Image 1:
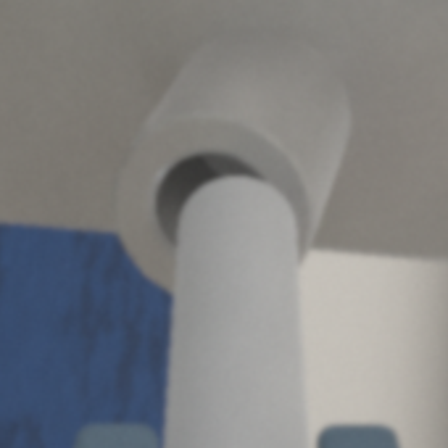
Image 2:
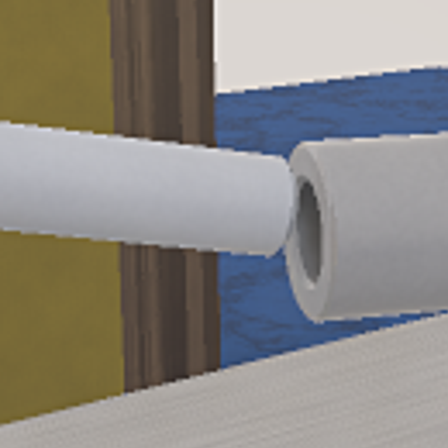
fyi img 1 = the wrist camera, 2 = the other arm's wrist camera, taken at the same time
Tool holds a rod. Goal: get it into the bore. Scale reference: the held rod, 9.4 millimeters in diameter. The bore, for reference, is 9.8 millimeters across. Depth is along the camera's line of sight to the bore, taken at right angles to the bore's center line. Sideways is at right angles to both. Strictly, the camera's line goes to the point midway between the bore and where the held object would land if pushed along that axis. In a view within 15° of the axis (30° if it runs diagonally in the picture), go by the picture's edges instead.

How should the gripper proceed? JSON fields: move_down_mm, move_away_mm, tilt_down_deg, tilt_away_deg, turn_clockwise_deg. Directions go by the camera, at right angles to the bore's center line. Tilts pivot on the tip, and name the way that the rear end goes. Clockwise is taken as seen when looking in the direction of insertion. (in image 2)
{"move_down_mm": 2.5, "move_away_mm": 0.4, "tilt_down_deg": 10, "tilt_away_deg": 7, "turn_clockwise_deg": 0}
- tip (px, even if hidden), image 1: [237, 223]
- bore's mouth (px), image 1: [211, 212]
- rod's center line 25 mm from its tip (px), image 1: [237, 407]
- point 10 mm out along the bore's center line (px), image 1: [185, 265]
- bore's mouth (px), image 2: [305, 232]
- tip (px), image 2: [282, 207]
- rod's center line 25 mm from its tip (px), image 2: [22, 178]
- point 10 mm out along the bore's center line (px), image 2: [202, 240]
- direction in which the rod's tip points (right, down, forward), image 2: [0.92, 0.07, 0.38]
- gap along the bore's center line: 2 mm
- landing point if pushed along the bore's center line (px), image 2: [304, 205]
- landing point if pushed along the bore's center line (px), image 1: [242, 212]
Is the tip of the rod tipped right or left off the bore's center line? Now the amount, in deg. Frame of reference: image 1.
left, 12°
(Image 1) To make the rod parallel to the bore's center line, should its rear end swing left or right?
left
